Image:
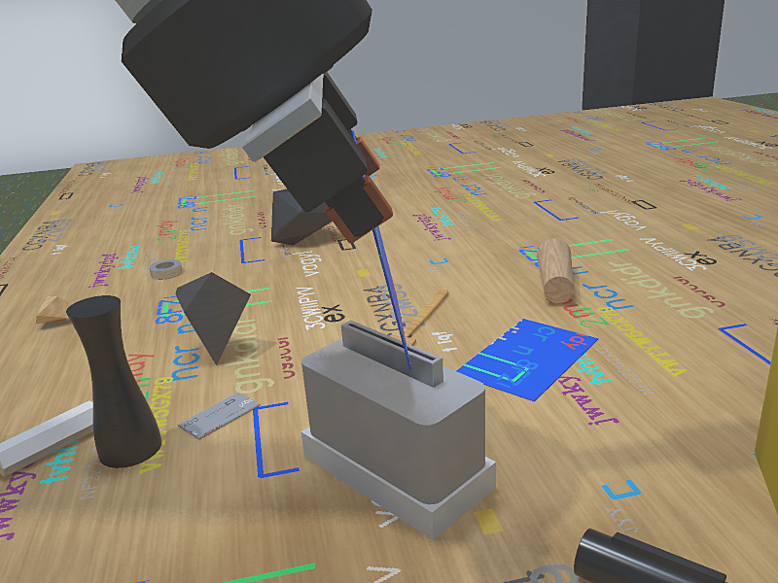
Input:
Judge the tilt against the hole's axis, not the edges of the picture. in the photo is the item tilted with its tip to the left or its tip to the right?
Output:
right

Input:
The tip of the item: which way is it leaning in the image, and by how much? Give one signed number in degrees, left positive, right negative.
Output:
-9°

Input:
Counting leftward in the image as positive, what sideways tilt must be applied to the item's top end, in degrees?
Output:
-9°

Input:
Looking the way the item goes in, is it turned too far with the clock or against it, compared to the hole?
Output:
With it

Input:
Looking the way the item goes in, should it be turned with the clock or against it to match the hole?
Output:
Against it

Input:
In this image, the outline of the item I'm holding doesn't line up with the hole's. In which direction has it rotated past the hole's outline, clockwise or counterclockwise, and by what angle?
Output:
Clockwise, 40°.

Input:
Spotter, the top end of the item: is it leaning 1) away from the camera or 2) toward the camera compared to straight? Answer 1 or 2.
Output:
2

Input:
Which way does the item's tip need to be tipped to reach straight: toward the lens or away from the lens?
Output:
Toward the lens, by 11°.

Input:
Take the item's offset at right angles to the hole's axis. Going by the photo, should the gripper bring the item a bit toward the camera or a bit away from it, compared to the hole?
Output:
A bit away from the camera, 5.8 mm.

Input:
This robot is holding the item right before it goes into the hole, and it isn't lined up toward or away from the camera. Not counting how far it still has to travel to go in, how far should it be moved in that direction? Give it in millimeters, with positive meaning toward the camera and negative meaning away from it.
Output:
-5.8 mm

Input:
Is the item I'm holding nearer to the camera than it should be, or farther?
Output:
It's nearer than it should be.

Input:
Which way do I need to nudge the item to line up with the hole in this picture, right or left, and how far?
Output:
Left, 6.5 mm
